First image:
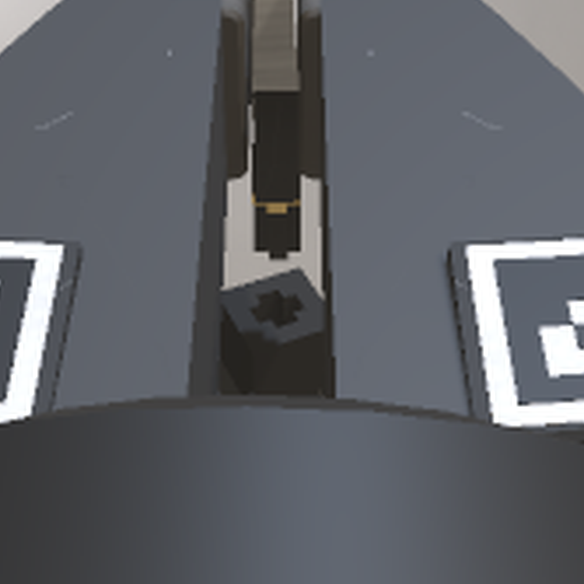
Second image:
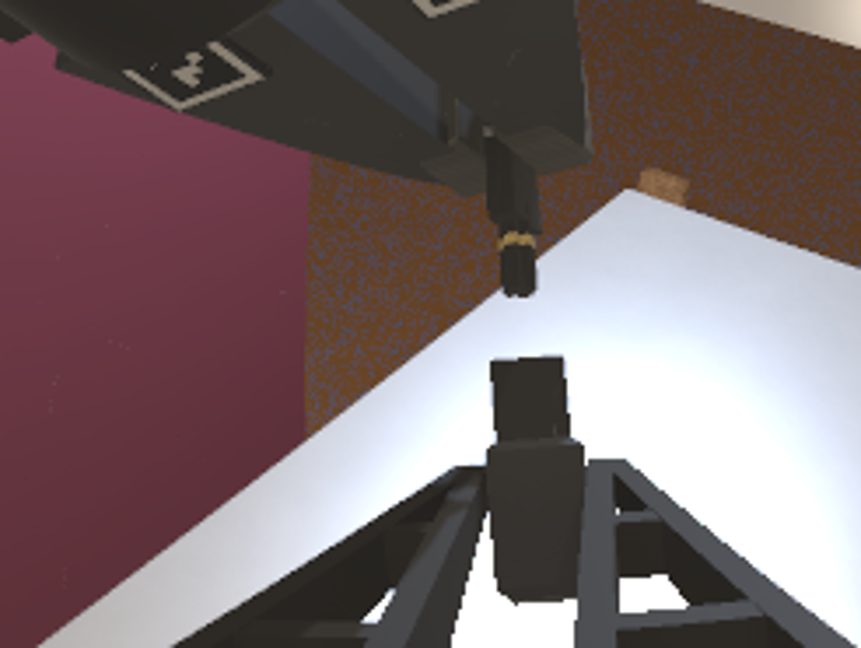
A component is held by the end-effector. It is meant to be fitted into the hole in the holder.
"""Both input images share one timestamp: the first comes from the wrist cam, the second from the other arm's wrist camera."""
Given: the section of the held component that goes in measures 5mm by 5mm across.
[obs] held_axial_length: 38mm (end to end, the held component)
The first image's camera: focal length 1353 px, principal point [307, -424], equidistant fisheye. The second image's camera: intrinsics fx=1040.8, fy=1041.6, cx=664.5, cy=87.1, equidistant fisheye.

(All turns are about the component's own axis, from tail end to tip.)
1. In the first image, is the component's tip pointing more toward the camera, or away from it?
Away
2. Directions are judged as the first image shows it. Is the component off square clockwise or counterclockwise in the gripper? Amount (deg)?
Counterclockwise, 2°
